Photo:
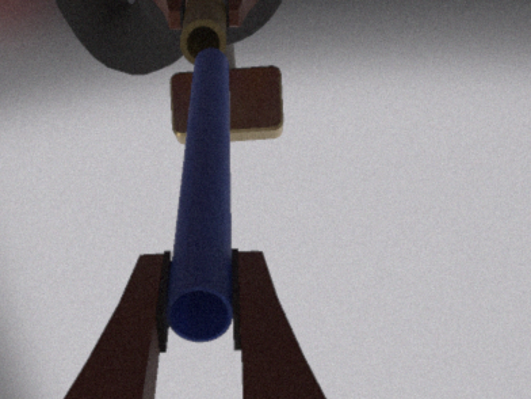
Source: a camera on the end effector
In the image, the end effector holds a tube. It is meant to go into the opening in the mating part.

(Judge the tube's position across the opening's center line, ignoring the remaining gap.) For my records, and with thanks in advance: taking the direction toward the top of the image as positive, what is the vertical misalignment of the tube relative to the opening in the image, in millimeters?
+1 mm
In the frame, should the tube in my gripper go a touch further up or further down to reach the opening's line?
down
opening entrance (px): (203, 43)
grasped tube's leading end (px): (211, 66)
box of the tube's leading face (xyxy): [194, 48, 228, 83]
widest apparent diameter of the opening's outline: 35 px
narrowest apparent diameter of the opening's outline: 34 px
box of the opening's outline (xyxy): [186, 26, 220, 61]
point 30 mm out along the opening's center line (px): (201, 69)
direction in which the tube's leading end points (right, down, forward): [0.01, -0.57, 0.82]
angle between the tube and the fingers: 0.0 degrees
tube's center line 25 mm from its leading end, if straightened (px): (210, 91)
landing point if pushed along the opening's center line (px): (212, 41)
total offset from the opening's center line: 3 mm
